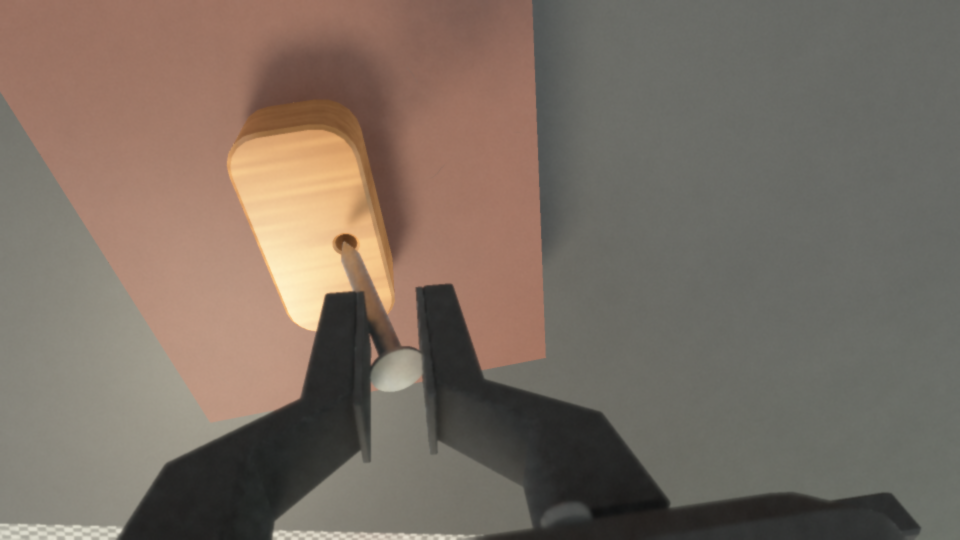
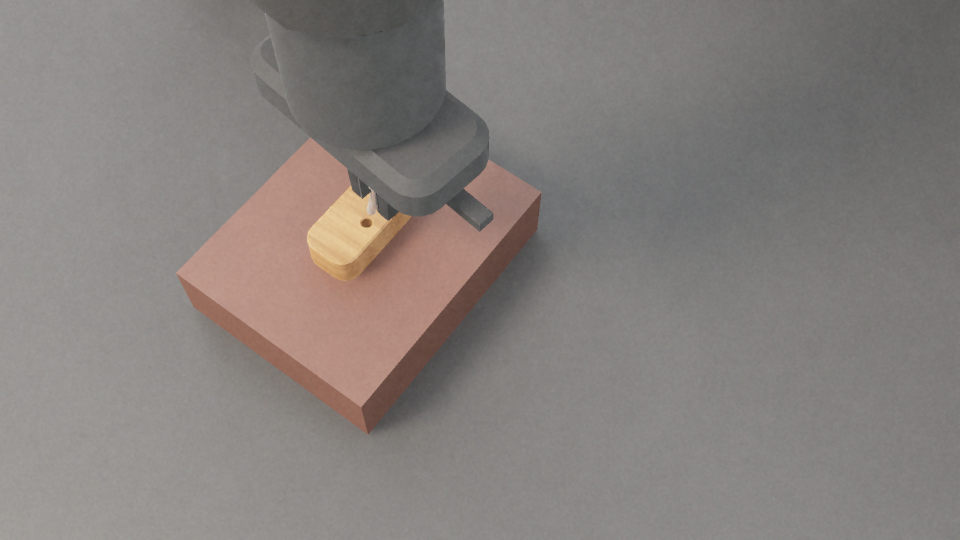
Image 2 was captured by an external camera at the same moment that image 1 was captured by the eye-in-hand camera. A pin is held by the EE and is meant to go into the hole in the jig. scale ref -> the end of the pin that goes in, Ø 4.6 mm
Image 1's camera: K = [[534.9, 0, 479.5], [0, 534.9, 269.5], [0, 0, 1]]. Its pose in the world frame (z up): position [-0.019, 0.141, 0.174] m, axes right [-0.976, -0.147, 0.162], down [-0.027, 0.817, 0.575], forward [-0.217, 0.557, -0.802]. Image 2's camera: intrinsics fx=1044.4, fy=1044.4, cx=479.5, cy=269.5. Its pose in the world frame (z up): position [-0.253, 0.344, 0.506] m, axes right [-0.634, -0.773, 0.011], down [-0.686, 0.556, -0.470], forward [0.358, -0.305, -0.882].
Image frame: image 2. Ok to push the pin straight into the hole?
No. Swing the pin's rear end 8° left and 12° away from the camera, pivoting on its tip. Move the pin 2.3 mm left and 1.6 mm towards the camera. Then slide it straight in.
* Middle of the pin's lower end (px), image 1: (344, 242)
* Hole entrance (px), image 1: (346, 244)
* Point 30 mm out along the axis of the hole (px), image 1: (340, 322)
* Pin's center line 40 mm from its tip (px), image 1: (390, 352)
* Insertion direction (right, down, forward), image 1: [-0.16, -0.58, 0.80]
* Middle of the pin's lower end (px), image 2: (370, 215)
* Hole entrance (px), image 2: (366, 222)
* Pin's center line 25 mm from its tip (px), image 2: (374, 197)
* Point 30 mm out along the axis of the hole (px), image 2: (361, 189)
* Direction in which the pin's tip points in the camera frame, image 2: [-0.18, 0.29, 0.94]
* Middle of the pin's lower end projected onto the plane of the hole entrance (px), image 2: (370, 218)
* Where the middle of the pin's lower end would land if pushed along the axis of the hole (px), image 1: (344, 235)
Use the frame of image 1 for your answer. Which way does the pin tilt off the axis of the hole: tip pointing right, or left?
Left
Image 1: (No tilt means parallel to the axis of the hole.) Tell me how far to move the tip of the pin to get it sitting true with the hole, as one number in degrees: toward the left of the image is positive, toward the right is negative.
-14°
